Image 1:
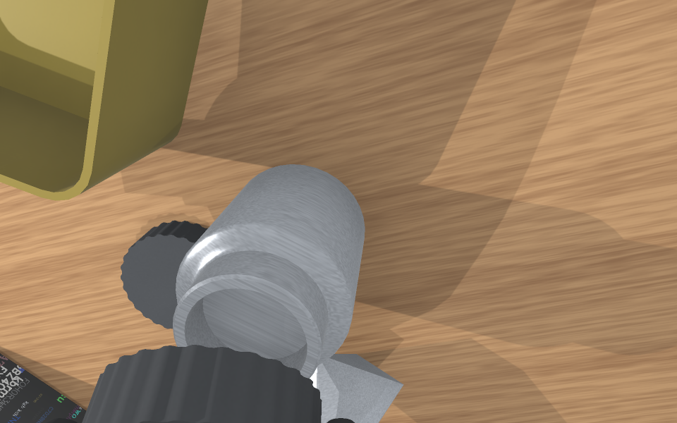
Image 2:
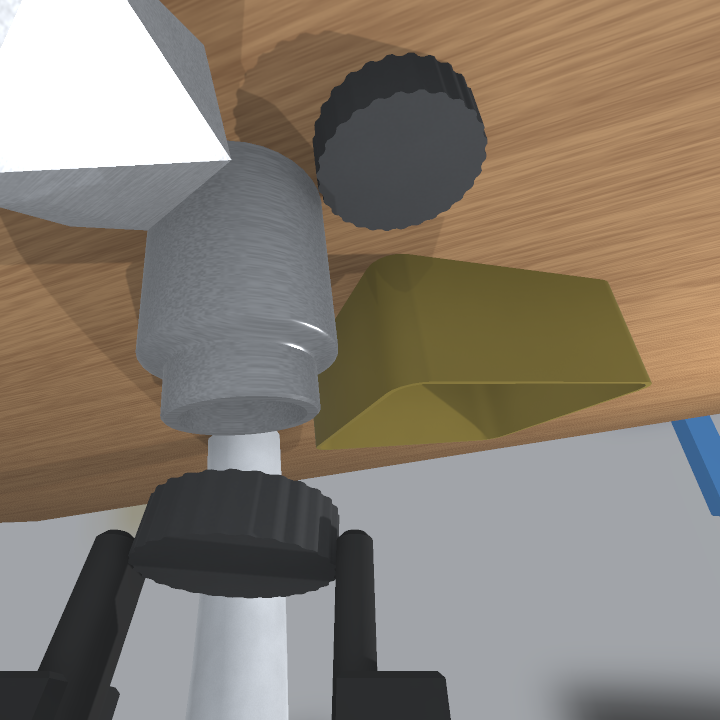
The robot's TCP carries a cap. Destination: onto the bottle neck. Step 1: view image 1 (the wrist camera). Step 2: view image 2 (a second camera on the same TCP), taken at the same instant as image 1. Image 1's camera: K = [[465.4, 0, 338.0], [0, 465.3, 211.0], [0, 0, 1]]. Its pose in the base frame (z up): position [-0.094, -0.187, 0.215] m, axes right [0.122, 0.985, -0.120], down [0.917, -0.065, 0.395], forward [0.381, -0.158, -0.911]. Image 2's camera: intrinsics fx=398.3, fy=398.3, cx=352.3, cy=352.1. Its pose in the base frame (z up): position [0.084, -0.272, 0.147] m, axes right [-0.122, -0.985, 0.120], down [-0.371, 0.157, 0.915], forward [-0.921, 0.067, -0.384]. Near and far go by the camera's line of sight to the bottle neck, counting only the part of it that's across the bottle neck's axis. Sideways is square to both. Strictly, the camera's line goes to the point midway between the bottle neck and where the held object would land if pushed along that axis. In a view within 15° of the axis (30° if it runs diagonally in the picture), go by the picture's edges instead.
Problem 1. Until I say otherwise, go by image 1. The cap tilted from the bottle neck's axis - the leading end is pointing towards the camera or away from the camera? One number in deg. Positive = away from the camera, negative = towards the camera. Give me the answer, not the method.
-18

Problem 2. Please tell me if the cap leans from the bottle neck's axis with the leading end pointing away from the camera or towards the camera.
towards

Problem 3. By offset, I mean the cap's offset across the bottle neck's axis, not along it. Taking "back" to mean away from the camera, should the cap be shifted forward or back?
back

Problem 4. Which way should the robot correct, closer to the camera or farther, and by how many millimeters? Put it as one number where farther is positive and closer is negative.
+4.0 mm

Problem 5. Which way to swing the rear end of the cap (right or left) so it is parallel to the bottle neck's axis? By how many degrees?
left, 15°
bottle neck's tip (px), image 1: (245, 342)
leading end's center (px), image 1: (213, 398)
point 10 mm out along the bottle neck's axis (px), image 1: (233, 368)
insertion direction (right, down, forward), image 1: [0.12, -0.39, 0.91]
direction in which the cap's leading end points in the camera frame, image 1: [0.00, -0.71, 0.70]
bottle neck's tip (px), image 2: (244, 418)
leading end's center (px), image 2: (247, 514)
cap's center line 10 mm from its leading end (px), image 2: (239, 556)
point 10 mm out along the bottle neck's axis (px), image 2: (245, 456)
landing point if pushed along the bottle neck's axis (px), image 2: (245, 422)
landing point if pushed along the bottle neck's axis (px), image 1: (246, 329)

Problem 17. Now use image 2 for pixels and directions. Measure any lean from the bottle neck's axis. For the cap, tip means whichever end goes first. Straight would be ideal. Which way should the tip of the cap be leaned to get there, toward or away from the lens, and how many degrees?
Toward the lens, 20°

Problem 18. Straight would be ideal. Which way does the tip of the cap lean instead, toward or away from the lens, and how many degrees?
Away from the lens, 20°
